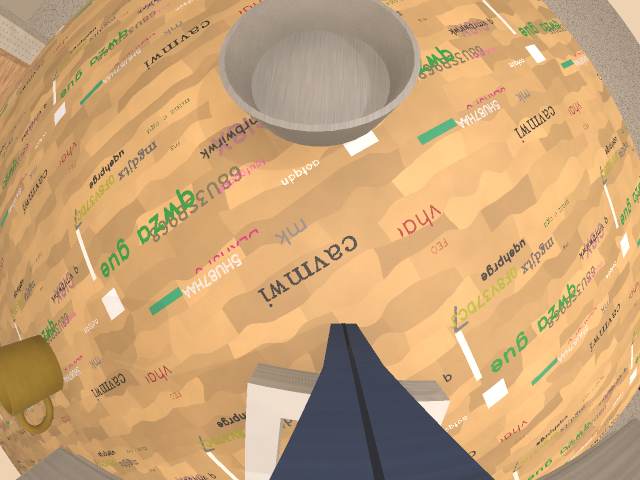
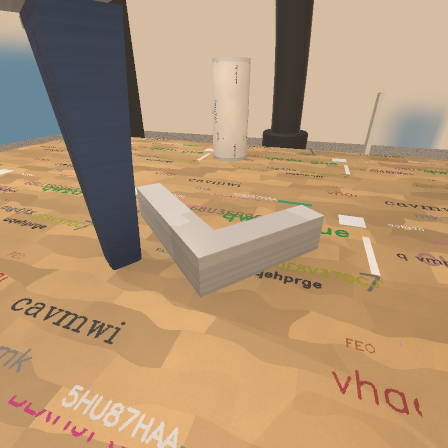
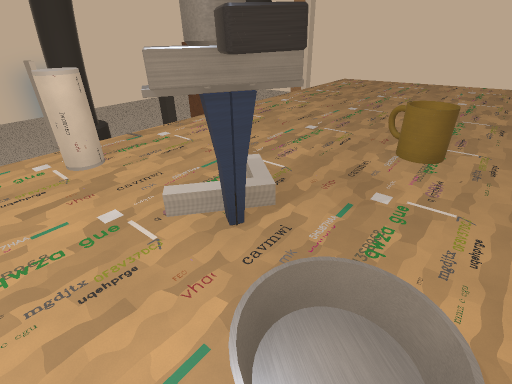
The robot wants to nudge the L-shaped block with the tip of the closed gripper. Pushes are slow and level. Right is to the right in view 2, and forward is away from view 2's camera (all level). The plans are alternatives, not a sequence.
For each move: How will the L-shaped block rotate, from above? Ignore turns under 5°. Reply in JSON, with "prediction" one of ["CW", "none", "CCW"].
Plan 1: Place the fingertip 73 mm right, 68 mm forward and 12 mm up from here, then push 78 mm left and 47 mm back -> {"prediction": "CCW"}
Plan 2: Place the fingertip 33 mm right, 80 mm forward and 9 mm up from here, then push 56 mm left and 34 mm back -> {"prediction": "CCW"}
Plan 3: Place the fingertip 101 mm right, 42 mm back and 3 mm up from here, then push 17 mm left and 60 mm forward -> {"prediction": "CCW"}
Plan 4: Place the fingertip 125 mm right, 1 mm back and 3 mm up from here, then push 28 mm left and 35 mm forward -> {"prediction": "CCW"}
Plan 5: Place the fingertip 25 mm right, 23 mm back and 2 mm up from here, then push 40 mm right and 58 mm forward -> {"prediction": "CCW"}
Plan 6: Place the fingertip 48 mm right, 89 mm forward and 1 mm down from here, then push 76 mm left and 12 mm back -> {"prediction": "CCW"}
